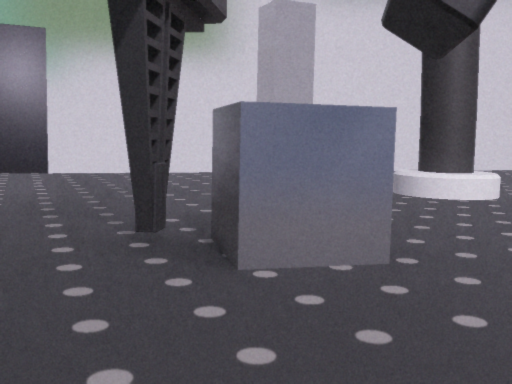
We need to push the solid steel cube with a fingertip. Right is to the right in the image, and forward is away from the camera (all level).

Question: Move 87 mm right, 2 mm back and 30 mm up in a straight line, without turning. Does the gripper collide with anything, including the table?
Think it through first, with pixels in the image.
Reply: Path of the gripper's tip: [150, 229] to [354, 164]
Height above the table: 6 mm to 36 mm
After 19 mm, a finger hits the solid steel cube at [213, 109].
Answer: Yes
